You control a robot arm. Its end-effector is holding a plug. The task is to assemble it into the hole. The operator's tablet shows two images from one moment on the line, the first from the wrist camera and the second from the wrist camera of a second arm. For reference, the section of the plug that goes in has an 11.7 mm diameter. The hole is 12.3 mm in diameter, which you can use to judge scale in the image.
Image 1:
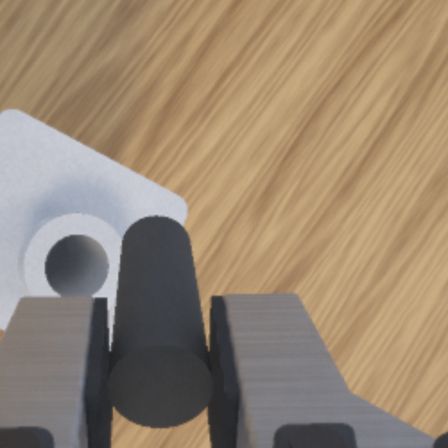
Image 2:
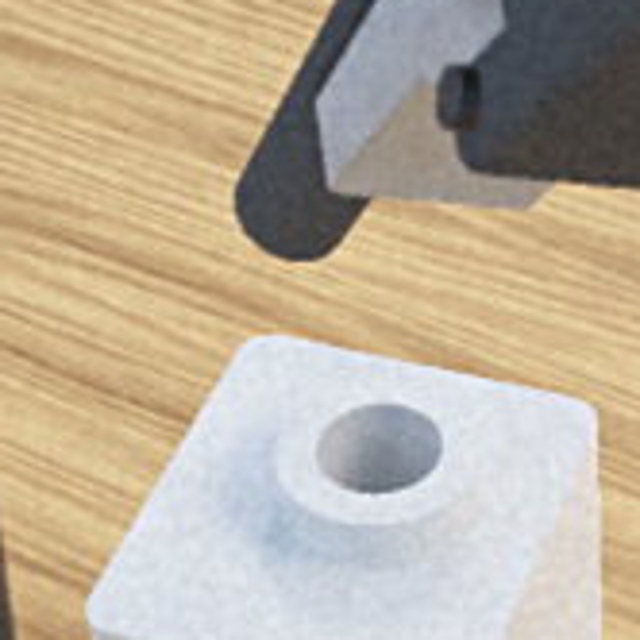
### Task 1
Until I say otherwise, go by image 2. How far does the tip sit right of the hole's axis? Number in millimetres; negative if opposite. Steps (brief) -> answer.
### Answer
Tip at (290, 210), hole at (379, 447)
Gap along the axis ≈ 24.8 mm
Pushed straight in, it lands at (314, 406)
Its miss has a component of 59.7 px left
Scale that way ≈ 10.38 px/mm
Offset = 59.7 / 10.38 = 5.8 mm
Final answer: -5.8
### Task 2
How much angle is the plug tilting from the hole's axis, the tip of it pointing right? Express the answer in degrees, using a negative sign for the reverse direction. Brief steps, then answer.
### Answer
Tip at (290, 210)
10 mm back along its center line: (327, 151)
If it were straight, that would be at (279, 123)
The difference has a component of 45.1 px right
At about 11.4 px/mm, that's 45.1 / 11.4 = 4.0 mm
Its rear end leans asin(4.0 / 10) = 24° that way, so its tip points left
Final answer: -24
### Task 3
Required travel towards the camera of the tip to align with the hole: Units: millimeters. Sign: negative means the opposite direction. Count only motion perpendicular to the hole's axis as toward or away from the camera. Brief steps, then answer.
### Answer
Image 2: tip at (290, 210), hole at (379, 447)
Image 1: tip at (156, 246), hole at (77, 267)
Let g be the gap along the axis, d the offset away from image 2's camera, and s the offset to the right in image 2
s ≈ -5.7 mm
In image 2 it looks 22.2 mm out along the axis: 0.71 g + 0.71 d + 0.01 s = 22.2
In image 1 it looks 9.9 mm out along the axis: 0.26 g + 0.87 d + 0.42 s = 9.9
Solving: g = 24.6 mm, d = 6.8 mm
Final answer: 6.8
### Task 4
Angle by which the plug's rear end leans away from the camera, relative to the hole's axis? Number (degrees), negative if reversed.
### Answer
-19
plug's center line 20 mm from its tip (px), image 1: (158, 317)
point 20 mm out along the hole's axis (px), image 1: (106, 280)
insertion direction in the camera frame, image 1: [-0.32, -0.13, 0.94]
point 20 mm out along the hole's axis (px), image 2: (363, 292)
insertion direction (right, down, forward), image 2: [0.04, 0.71, 0.70]
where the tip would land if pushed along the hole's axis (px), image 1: (112, 236)
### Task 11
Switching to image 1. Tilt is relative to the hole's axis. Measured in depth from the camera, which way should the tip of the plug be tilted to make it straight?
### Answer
Toward the camera
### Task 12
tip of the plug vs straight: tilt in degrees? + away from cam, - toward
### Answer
+9°
